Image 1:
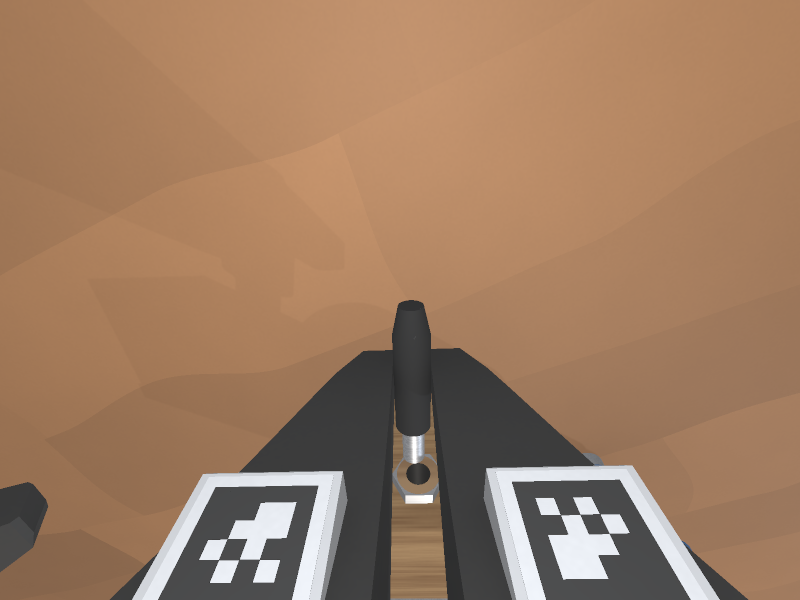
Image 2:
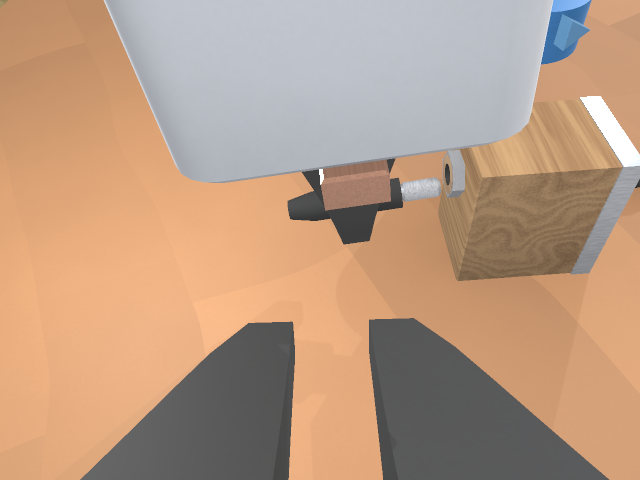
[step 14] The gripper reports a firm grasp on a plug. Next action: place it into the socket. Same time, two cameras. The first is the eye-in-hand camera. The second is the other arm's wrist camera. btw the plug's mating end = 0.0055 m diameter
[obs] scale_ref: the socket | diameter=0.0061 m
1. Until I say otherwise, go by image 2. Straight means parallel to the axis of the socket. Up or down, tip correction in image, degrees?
Down 5°
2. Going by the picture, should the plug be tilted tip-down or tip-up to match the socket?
tip-down
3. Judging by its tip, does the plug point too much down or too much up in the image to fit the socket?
up
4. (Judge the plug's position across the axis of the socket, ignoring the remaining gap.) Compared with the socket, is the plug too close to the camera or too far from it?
Too far
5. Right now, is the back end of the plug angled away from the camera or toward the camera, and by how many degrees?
Away from the camera, 5 degrees
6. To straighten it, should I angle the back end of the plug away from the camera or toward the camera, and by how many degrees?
Toward the camera, 5 degrees
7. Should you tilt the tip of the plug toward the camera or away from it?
away
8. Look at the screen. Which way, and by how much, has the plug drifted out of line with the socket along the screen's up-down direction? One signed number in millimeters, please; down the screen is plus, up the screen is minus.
+3.1 mm
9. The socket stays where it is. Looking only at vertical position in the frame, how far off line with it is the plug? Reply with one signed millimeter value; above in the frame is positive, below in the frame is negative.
-3.1 mm
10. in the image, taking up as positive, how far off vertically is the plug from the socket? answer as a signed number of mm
-3.1 mm
